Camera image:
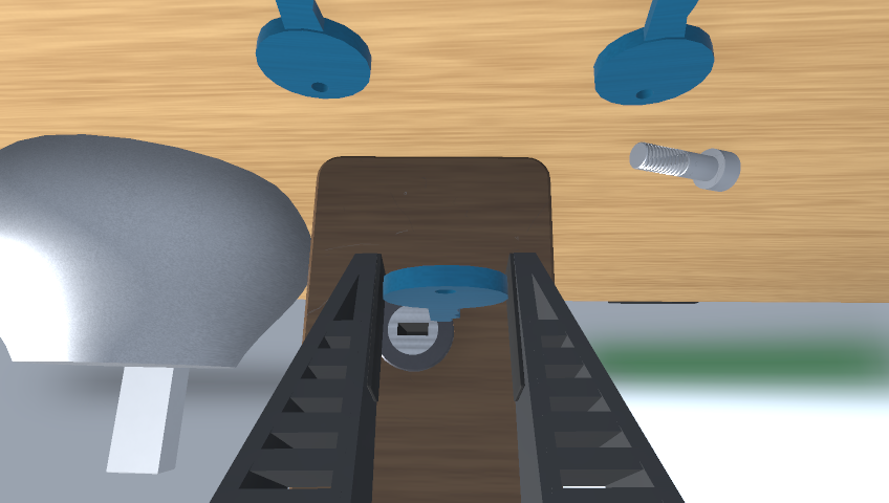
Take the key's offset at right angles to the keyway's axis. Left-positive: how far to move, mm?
8.9 mm

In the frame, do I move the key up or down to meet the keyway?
down

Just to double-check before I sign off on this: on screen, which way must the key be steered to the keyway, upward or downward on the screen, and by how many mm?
Downward, 3.1 mm
